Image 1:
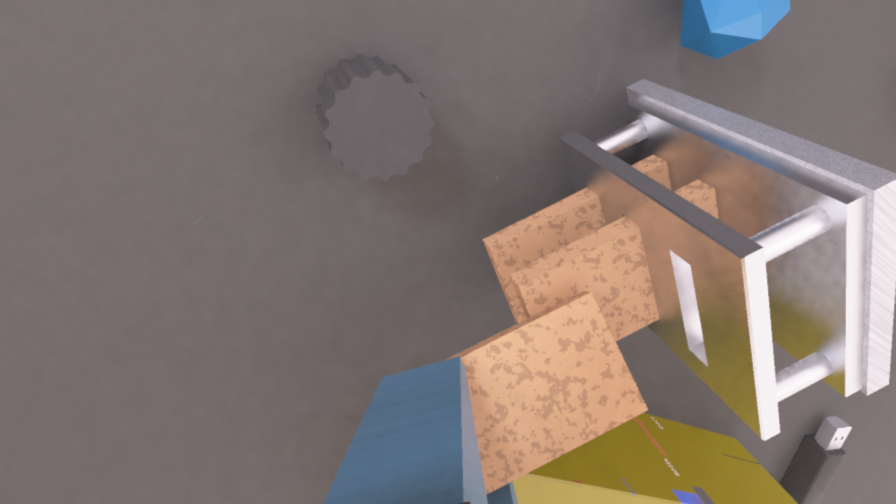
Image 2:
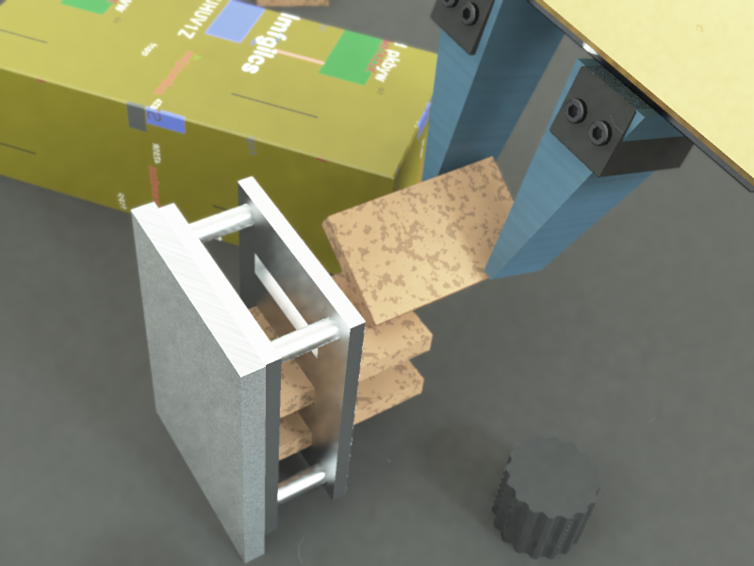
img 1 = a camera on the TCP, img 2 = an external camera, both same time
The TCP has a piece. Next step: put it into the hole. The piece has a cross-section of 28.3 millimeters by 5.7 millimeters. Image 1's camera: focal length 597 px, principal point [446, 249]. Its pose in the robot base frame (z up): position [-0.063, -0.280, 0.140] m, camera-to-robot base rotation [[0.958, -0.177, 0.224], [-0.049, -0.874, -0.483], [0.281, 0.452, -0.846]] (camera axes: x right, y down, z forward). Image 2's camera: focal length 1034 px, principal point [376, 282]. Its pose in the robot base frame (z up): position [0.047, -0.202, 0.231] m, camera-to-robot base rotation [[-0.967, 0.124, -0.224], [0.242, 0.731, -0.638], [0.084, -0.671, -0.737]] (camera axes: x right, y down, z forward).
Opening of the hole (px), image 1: [689, 310]
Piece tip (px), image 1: [615, 348]
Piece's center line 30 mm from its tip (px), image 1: [493, 411]
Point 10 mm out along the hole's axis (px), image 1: [647, 332]
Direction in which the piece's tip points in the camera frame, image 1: [0.90, -0.44, 0.08]
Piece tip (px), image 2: [348, 273]
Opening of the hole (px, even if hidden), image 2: [300, 298]
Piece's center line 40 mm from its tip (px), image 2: [483, 220]
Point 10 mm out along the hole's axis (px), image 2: [338, 283]
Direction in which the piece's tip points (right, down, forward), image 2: [-0.85, 0.34, -0.40]
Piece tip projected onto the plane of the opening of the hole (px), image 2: [289, 297]
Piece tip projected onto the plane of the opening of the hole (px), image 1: [679, 315]

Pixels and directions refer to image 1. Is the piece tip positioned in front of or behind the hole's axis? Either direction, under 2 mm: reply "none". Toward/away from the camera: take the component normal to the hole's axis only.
Behind

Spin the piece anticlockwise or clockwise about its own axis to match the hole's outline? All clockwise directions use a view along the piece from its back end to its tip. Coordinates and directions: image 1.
Clockwise

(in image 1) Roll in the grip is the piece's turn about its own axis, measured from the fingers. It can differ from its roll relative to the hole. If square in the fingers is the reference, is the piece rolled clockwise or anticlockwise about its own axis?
Anticlockwise

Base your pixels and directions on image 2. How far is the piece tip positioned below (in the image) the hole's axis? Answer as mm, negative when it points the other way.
-1

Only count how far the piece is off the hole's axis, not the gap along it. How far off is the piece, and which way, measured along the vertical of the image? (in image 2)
1 mm toward the top
